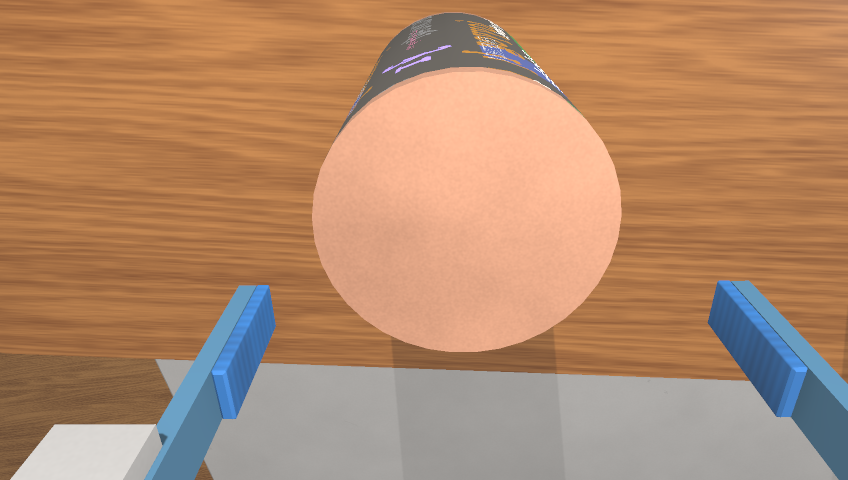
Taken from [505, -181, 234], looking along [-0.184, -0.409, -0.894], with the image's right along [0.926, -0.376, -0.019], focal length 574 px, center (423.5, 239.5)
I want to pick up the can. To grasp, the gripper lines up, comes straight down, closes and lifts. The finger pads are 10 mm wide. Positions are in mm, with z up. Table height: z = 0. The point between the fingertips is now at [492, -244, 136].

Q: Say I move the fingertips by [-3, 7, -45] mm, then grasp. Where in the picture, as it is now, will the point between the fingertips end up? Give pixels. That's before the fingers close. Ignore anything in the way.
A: [456, 194]

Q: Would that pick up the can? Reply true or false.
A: true

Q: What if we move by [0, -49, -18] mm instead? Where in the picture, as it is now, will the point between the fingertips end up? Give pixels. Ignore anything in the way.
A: [545, 412]

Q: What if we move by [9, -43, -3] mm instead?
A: [588, 430]
